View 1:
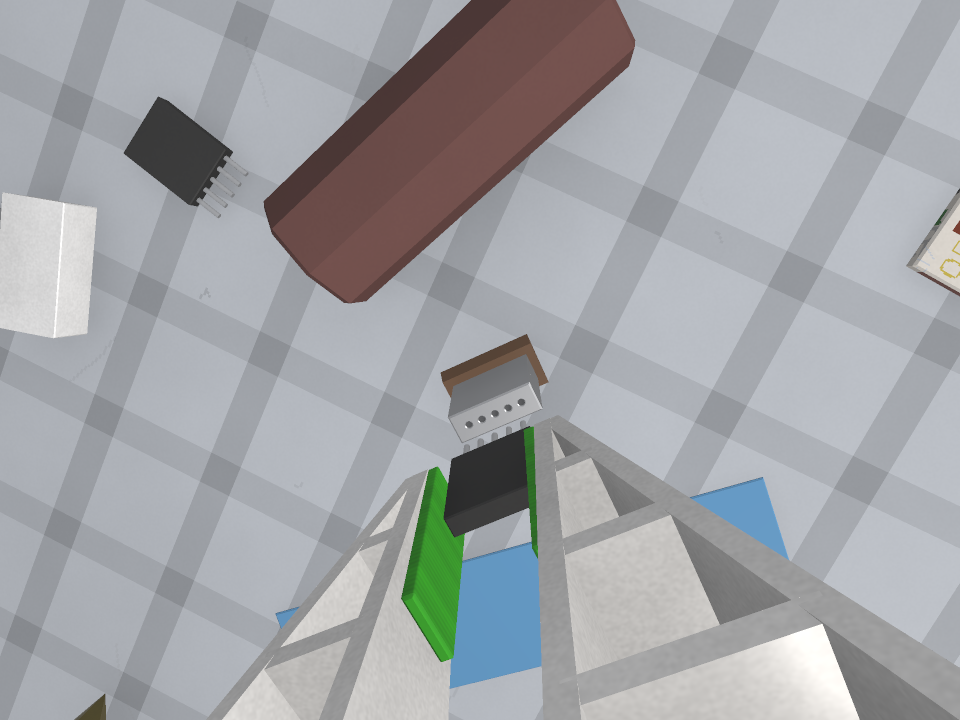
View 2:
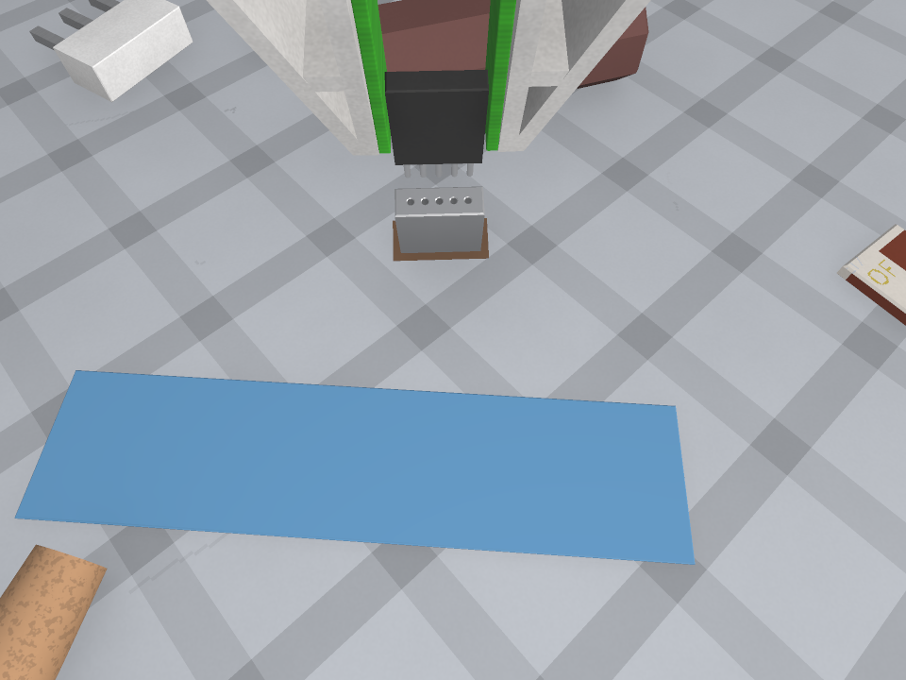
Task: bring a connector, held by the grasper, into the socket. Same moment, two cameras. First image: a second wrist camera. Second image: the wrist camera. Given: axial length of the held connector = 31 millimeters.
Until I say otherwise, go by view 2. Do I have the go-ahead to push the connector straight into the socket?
Yes. It's lined up and straight, so push it straight in.

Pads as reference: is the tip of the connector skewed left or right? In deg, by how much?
0°
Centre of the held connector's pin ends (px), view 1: (494, 435)
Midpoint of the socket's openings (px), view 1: (494, 413)
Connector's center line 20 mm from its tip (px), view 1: (494, 479)
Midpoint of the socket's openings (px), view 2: (439, 200)
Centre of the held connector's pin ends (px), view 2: (438, 174)
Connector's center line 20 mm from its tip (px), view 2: (437, 119)
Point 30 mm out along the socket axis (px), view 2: (437, 124)
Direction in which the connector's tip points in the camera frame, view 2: [-0.01, 0.29, 0.96]
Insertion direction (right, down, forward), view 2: [-0.01, 0.29, 0.96]
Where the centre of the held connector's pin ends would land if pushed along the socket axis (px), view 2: (439, 200)
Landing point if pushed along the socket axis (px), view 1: (495, 413)

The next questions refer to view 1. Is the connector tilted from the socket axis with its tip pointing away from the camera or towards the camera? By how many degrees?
0°
